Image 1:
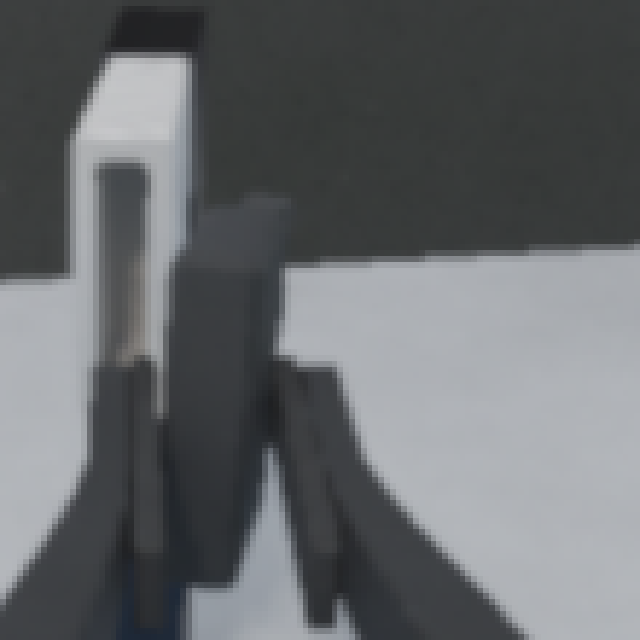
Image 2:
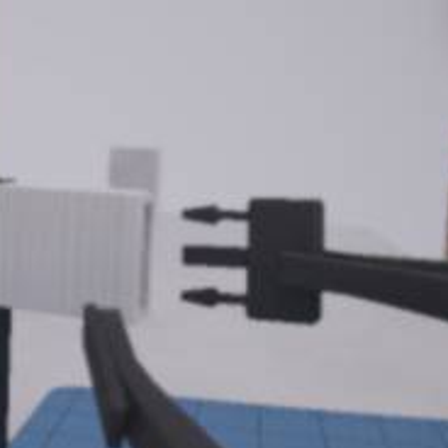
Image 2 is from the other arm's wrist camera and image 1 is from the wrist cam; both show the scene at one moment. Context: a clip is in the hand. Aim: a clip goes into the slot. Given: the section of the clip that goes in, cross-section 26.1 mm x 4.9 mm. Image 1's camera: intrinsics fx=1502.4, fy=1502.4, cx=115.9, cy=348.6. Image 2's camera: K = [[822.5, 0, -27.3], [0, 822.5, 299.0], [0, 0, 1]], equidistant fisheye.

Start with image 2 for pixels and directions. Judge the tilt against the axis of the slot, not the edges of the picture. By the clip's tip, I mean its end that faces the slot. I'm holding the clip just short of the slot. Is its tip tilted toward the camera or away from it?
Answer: Away from the camera.

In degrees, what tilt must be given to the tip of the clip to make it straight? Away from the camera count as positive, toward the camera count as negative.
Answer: -8°

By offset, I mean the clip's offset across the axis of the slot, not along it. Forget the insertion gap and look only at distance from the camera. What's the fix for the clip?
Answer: Move it toward the camera.

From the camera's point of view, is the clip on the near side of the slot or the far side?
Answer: The far side.

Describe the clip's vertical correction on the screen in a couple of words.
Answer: Move it down

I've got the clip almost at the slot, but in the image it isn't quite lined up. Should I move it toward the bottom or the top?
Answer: bottom

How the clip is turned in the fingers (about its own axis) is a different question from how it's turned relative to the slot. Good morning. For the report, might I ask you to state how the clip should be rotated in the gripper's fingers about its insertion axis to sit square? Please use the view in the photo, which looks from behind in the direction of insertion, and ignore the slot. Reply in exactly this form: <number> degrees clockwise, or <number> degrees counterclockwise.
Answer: 3 degrees counterclockwise

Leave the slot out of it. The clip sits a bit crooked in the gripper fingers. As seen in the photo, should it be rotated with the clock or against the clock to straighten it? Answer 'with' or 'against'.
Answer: against

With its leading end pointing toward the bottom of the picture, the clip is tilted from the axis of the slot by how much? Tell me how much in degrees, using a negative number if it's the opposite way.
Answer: 3

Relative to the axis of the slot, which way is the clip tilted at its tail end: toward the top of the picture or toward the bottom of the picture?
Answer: Up

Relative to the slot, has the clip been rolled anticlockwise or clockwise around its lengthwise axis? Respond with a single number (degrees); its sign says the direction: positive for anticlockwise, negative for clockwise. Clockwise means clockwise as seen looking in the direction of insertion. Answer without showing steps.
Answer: -2

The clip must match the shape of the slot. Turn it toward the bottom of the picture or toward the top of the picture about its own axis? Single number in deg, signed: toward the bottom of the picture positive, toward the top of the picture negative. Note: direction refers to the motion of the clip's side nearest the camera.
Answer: 2
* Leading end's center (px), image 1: (261, 305)
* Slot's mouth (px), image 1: (121, 281)
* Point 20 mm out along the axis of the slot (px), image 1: (103, 352)
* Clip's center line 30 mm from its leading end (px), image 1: (215, 404)
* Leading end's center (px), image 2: (185, 254)
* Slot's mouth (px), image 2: (145, 258)
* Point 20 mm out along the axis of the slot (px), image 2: (224, 267)
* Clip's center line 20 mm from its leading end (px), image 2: (257, 258)
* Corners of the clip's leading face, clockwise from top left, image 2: (181, 209), (189, 208), (188, 299), (180, 301)
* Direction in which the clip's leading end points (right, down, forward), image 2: [-0.76, -0.07, 0.64]
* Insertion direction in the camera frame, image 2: [-0.84, -0.12, 0.52]
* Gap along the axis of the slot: 5.2 mm
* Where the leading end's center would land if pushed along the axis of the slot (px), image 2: (166, 252)
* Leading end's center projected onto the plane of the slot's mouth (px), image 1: (262, 288)

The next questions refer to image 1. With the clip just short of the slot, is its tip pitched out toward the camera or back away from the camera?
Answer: Back away from the camera
